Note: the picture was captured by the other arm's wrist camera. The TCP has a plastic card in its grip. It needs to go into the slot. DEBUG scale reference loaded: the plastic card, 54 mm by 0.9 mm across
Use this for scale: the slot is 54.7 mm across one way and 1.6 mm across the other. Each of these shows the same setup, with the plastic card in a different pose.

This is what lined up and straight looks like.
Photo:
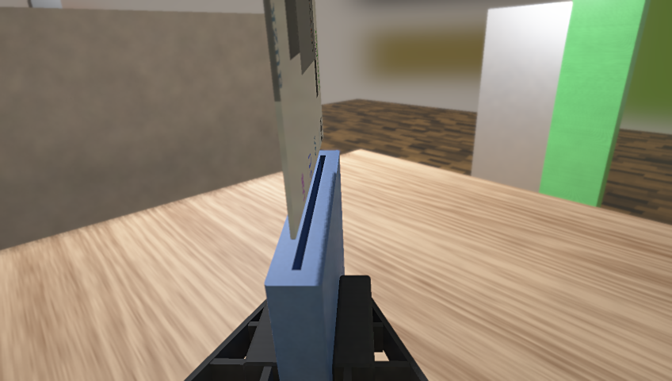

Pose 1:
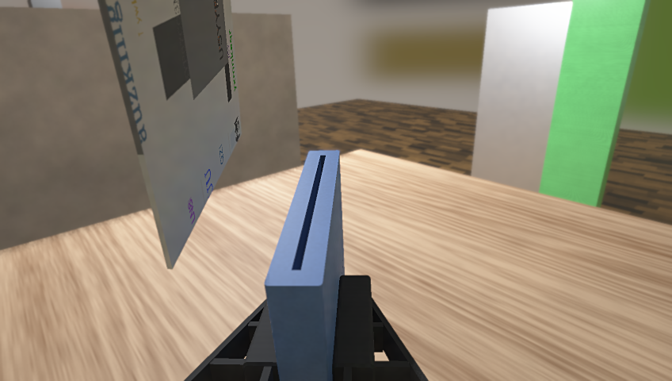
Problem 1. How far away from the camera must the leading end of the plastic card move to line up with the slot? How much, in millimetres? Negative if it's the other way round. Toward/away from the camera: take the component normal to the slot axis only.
-5.7
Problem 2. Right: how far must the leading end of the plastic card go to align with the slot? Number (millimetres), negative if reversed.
22.2
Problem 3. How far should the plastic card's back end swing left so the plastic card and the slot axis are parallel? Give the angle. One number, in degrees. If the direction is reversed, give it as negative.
4
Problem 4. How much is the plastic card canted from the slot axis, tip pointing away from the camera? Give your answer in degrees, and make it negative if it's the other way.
9
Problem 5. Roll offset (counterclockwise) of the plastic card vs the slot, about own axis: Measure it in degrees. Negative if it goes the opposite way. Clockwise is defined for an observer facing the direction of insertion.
2
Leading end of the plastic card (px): [214, 184]

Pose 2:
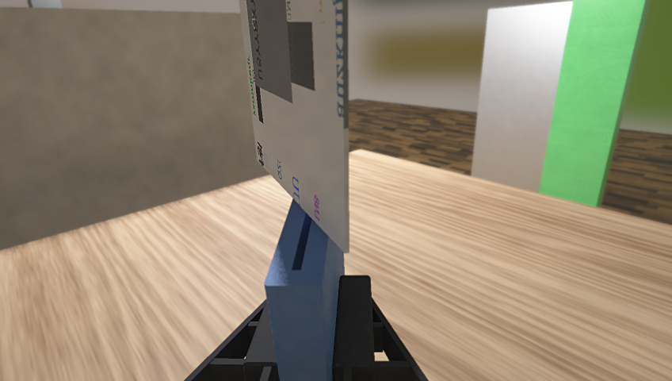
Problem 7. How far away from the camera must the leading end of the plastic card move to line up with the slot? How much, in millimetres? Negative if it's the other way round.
-0.8
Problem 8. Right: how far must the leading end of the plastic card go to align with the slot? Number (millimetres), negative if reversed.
5.0
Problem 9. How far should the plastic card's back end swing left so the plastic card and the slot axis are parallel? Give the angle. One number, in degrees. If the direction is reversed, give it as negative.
2
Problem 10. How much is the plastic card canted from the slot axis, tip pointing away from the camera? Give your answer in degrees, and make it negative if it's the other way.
-1
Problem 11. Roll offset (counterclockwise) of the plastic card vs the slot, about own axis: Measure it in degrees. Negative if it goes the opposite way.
30
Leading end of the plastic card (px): [292, 195]

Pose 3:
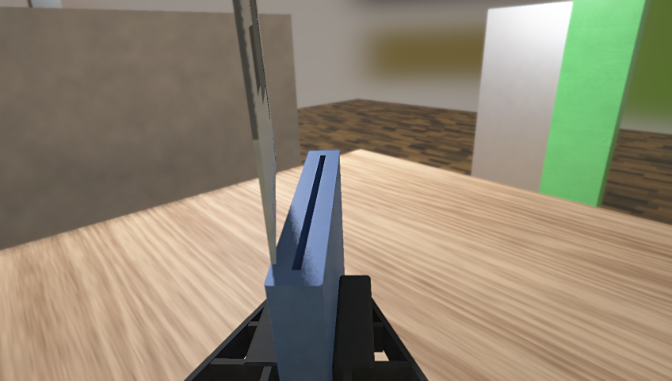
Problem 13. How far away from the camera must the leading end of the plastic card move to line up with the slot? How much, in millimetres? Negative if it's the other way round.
-2.2
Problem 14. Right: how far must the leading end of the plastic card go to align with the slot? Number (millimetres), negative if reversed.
9.1
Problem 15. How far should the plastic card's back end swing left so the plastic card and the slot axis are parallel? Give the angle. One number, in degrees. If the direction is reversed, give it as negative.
0
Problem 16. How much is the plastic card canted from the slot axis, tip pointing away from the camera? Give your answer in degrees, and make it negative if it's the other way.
0
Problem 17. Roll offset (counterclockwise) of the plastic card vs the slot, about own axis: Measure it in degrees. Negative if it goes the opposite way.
11
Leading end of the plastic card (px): [274, 196]
